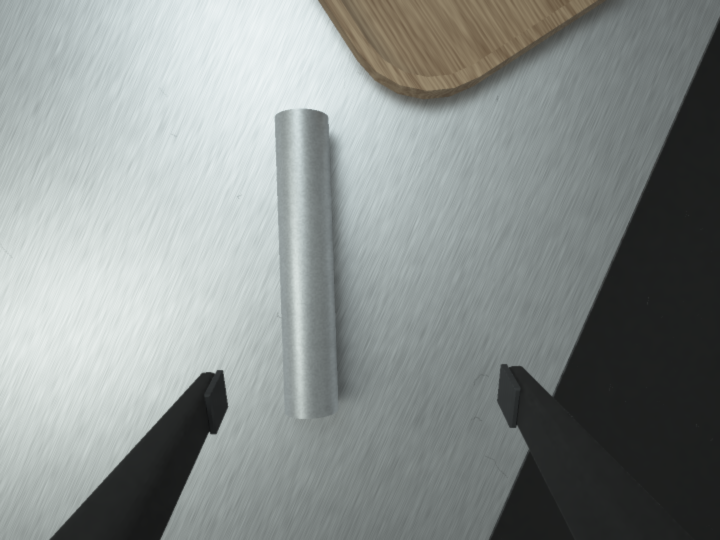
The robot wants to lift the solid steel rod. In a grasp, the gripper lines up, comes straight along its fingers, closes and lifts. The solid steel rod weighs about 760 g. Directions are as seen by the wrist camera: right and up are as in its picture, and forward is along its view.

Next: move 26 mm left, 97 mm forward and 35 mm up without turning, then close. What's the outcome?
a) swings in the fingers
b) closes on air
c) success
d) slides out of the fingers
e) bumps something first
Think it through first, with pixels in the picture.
Open fingertips: (230, 277) and (395, 274)
Their height above the table: 8 mm
Way in: clear.
The fingers overlap it by 25 mm from their tips.
Width at the pads: 28 mm
Once gripped, the pads press on it head-on.
Weight: about 760 g
Center of mass: (306, 264)
The pads can hold that.
Answer: c

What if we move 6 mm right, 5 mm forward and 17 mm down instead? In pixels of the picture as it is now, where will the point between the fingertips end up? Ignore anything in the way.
(378, 431)

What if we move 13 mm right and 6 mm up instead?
(402, 366)
